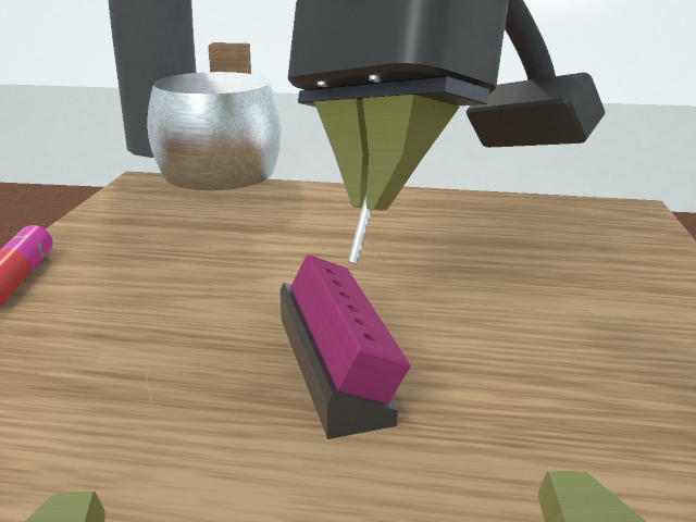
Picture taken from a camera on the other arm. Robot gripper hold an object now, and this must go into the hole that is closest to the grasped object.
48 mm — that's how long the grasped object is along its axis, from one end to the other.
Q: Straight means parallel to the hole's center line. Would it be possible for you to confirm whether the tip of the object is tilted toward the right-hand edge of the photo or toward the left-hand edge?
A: It is tilted toward the right-hand edge.
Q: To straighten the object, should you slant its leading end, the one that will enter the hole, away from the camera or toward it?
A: away
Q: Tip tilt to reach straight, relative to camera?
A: 17° away from the camera.
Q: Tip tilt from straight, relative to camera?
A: 17° toward the camera.
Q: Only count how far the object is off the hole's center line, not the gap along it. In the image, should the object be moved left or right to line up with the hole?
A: Left
